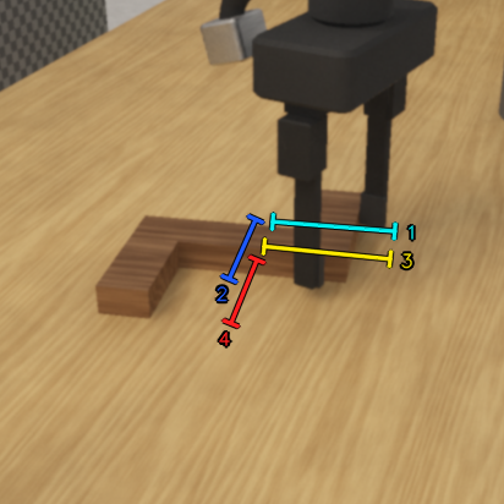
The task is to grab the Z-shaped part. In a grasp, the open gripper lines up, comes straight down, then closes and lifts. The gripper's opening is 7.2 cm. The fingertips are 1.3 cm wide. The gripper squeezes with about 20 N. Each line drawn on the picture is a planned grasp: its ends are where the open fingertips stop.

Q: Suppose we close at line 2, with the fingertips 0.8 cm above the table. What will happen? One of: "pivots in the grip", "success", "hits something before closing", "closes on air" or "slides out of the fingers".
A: success
